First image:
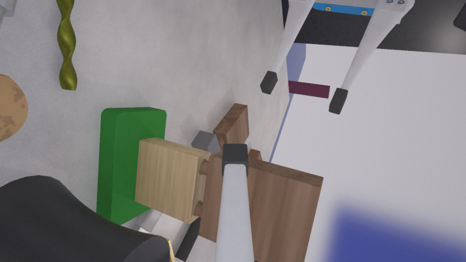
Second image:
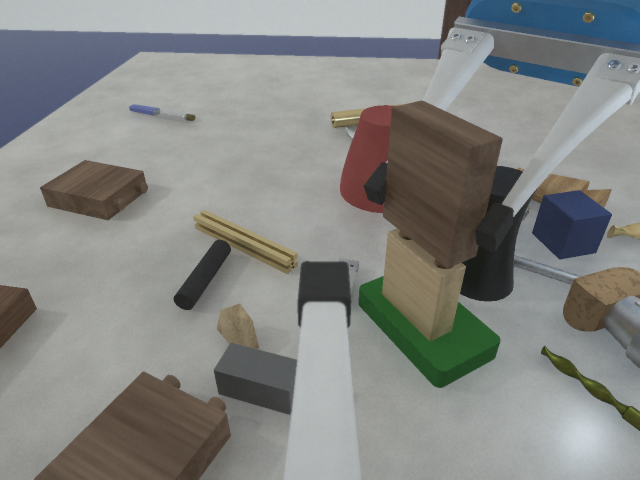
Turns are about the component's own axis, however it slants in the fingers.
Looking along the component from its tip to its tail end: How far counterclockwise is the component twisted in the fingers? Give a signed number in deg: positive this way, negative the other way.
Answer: 19
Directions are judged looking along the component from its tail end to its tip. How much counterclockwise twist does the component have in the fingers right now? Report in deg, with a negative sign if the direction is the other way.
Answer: -19
